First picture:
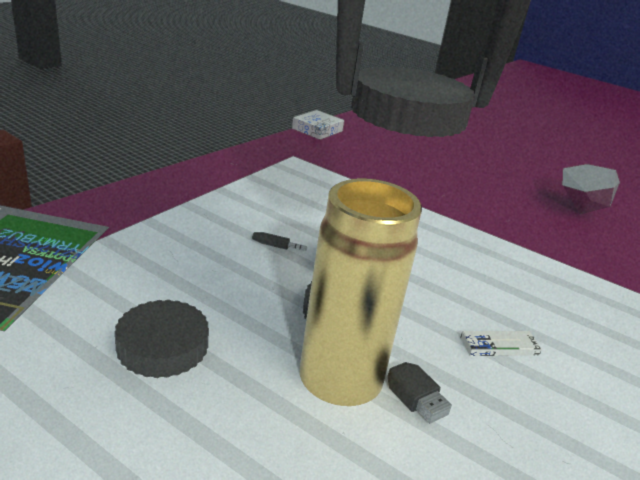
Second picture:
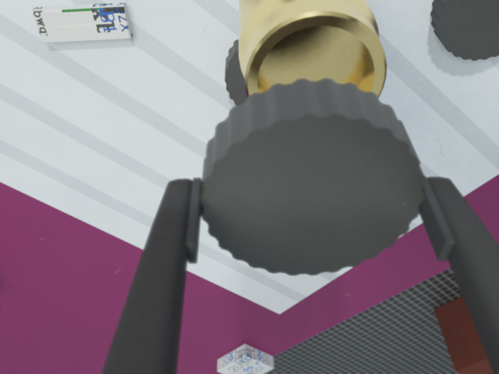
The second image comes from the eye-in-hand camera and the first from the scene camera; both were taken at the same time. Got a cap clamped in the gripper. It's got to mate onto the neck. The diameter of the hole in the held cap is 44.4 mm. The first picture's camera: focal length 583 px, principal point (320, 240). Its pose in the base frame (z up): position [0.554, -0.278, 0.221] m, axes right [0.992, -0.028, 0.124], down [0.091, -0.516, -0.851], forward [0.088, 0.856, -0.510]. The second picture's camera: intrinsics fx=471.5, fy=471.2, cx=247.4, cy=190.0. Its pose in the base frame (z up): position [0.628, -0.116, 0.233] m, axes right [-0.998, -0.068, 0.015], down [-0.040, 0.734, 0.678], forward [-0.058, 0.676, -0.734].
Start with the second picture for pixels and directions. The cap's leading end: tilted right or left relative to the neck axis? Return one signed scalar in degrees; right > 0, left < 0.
0
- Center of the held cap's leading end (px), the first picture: (408, 114)
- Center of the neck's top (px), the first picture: (375, 198)
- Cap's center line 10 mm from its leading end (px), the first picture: (413, 91)
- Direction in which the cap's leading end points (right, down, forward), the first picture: [-0.12, 0.85, 0.51]
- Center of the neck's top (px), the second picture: (315, 82)
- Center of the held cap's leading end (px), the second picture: (305, 169)
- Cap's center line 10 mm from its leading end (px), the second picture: (309, 197)
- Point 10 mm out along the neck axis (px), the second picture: (319, 100)
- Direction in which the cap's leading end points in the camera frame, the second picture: [-0.01, -0.67, 0.74]
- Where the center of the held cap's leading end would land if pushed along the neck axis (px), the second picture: (291, 84)
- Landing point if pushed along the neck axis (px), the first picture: (391, 198)
